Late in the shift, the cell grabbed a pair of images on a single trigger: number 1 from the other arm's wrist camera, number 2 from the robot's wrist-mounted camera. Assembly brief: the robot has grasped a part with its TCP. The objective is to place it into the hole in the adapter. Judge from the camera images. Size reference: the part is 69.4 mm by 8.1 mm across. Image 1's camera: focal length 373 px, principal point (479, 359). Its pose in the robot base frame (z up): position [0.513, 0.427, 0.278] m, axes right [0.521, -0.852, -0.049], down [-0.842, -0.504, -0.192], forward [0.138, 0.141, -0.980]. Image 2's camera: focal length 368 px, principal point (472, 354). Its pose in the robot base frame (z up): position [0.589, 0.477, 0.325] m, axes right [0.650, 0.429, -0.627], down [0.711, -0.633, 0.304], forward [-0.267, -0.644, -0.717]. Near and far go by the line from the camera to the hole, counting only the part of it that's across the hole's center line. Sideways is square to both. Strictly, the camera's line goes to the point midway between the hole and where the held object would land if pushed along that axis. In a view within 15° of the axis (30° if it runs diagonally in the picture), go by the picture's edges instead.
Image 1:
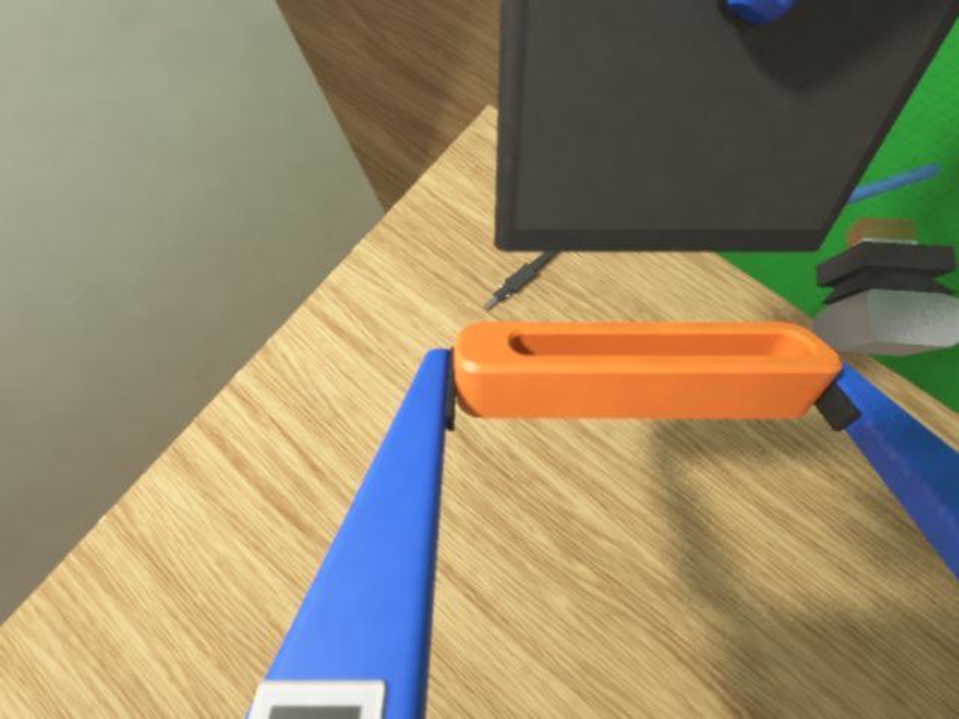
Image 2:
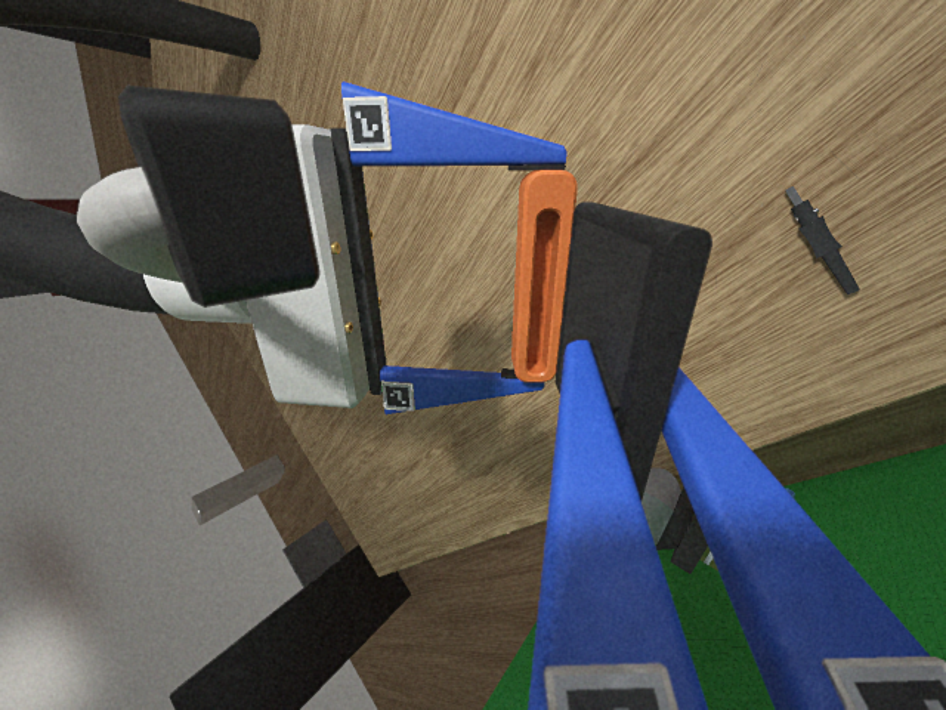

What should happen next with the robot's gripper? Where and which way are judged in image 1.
Shift the part 8 mm right and 4 mm closer to the camera. Then guide it straight in.
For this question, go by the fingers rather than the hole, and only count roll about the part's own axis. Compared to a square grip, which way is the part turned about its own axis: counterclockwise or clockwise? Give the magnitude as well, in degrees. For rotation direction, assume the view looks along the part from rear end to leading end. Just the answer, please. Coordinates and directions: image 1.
0 degrees
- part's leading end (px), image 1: (653, 245)
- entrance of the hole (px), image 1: (659, 341)
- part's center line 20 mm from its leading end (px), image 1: (685, 139)
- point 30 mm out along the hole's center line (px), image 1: (708, 212)
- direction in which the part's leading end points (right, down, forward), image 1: [0.00, 0.77, 0.63]
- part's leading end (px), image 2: (574, 305)
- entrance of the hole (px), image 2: (542, 301)
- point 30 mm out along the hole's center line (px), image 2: (559, 328)
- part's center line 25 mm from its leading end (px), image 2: (596, 332)
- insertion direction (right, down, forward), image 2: [-0.02, -0.44, 0.90]
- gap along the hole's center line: 21 mm
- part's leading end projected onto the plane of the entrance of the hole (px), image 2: (561, 289)
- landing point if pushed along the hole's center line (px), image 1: (629, 324)
